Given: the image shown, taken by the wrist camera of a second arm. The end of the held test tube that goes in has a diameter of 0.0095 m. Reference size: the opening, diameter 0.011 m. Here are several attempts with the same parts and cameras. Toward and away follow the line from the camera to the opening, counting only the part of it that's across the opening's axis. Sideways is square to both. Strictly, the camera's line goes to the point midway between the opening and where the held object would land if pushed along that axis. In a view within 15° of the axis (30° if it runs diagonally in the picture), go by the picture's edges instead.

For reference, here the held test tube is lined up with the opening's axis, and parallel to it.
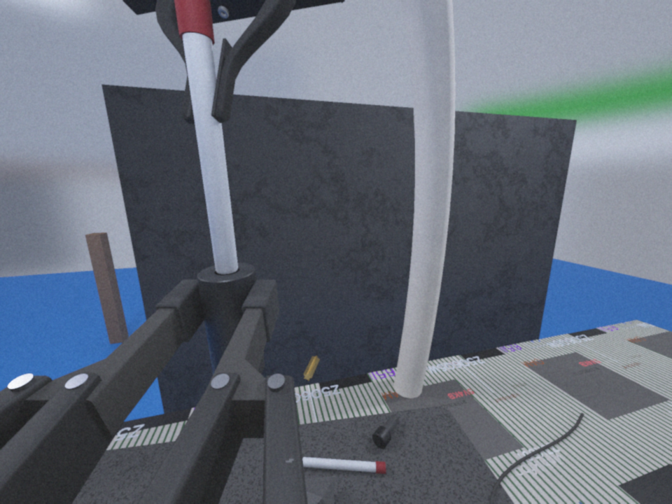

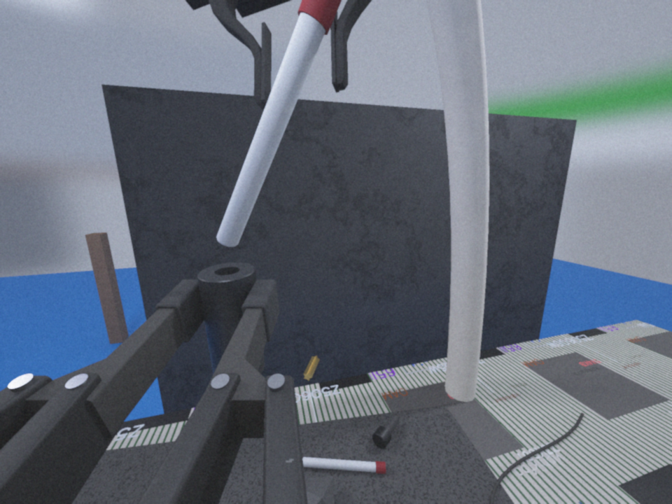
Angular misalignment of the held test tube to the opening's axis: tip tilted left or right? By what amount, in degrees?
left, 23°

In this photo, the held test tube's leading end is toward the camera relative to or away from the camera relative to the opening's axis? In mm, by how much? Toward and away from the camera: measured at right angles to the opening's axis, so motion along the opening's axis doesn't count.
away, 1.9 mm

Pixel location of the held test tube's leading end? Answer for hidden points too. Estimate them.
(226, 241)
